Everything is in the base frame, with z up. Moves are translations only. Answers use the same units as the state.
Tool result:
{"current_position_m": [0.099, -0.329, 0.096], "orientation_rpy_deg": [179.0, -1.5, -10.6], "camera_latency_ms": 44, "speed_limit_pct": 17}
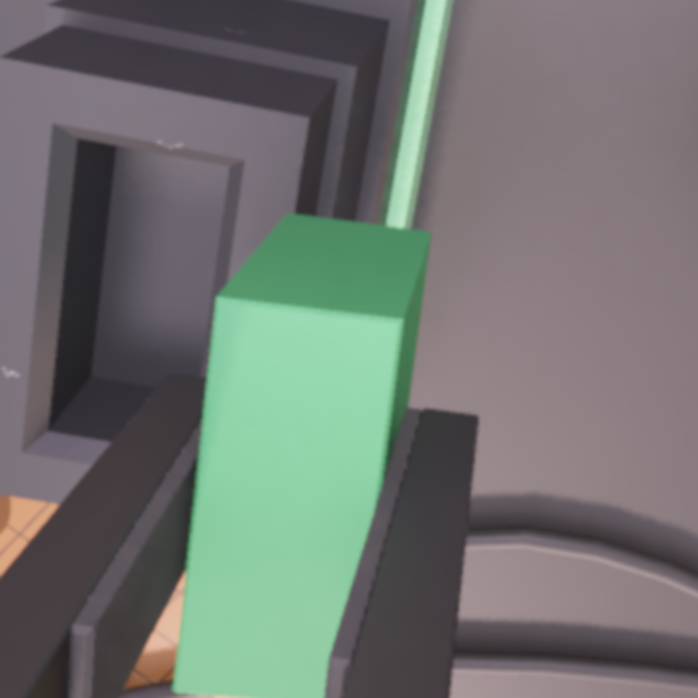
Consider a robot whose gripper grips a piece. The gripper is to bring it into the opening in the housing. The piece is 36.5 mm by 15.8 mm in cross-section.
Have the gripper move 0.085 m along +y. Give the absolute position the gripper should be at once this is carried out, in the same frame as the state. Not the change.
[0.099, -0.244, 0.096]
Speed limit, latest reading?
17%
